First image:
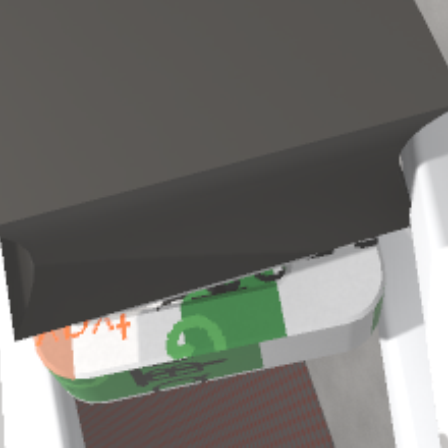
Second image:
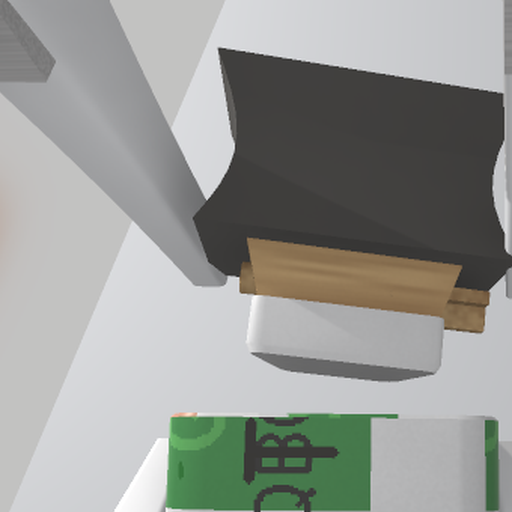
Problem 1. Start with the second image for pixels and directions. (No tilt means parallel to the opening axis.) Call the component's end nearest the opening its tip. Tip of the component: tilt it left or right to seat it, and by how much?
Right by 4.9°

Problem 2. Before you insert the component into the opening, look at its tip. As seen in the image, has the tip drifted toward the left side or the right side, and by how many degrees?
The left side, 4.9 degrees

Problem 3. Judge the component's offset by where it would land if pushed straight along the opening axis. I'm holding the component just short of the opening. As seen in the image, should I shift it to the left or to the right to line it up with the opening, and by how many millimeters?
To the left, 5.1 mm

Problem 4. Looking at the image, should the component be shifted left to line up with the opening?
Yes

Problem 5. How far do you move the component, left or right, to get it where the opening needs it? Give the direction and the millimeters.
5.1 mm left

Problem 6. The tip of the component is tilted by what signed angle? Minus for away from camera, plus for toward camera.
+2.5°

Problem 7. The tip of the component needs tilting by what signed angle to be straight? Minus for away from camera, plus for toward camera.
-2.5°

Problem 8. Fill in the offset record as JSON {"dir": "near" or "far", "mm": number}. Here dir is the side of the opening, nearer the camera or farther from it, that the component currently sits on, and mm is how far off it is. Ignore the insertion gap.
{"dir": "near", "mm": 3.2}

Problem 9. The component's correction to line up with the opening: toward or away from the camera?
Away
